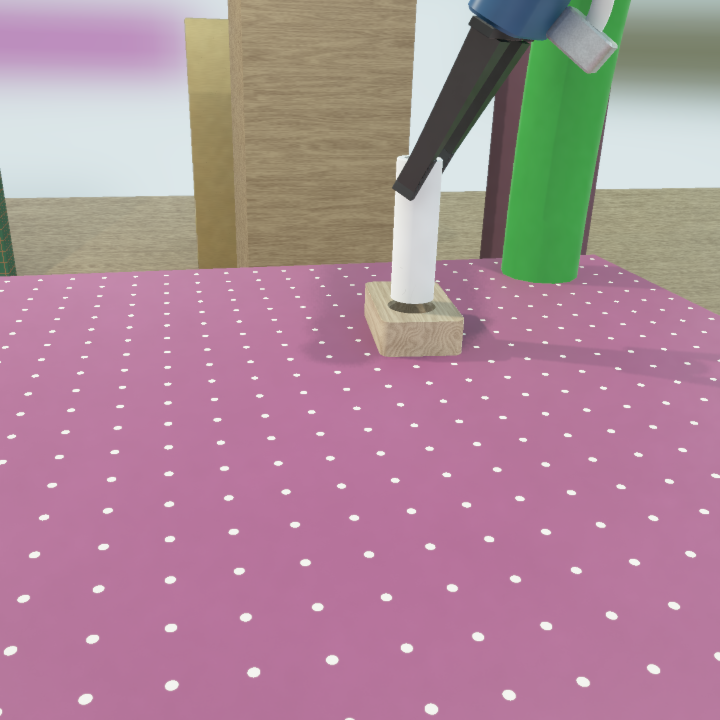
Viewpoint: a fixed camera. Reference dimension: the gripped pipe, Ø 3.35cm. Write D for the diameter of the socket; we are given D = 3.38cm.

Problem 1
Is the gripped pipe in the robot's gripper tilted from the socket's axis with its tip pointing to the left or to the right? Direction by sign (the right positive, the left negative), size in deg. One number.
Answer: 0
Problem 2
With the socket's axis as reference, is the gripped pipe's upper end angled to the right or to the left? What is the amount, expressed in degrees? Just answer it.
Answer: 0°
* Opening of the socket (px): (411, 305)
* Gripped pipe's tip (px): (412, 297)
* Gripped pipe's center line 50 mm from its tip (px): (415, 234)
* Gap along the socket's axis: 7.1 mm
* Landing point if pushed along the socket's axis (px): (411, 305)
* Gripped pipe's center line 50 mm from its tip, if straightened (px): (415, 234)
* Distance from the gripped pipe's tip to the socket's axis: 0.1 mm
